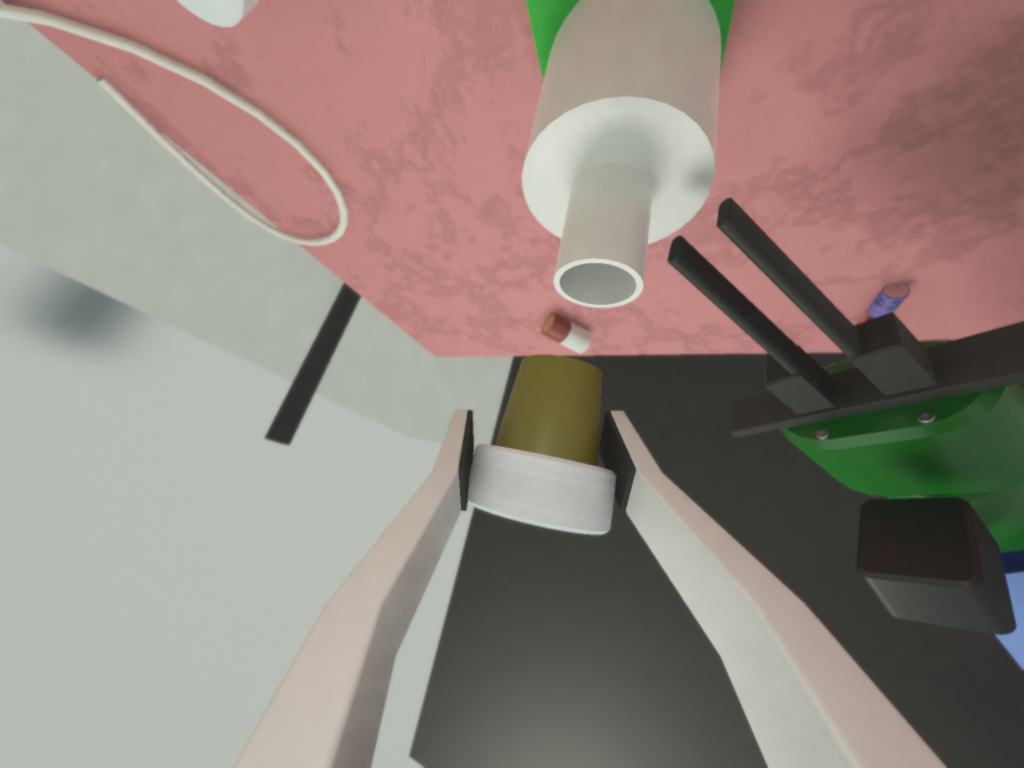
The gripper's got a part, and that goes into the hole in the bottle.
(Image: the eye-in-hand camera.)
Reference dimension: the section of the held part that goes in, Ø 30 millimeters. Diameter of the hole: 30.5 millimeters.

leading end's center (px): (560, 368)
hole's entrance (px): (596, 285)
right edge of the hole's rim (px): (635, 290)
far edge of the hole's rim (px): (593, 304)
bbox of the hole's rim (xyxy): [559, 262, 636, 304]
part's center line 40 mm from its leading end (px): (537, 498)
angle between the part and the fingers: 48 degrees
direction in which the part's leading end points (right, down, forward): [0.20, -0.95, 0.23]
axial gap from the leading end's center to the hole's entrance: 44 mm
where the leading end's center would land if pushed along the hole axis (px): (580, 250)
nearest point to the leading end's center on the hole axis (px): (581, 390)
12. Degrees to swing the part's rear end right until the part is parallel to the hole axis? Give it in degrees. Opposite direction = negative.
1
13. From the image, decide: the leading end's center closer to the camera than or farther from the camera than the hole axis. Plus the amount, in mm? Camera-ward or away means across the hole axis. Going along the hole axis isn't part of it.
closer, 21 mm
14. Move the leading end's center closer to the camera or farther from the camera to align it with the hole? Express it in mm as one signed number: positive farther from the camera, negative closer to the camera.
21
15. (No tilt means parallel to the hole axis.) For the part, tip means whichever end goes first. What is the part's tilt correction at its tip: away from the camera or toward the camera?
The tip needs 2° away from the camera.
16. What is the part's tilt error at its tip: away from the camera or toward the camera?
The tip is off by 2° toward the camera.
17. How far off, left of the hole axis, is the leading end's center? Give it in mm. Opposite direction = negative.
8
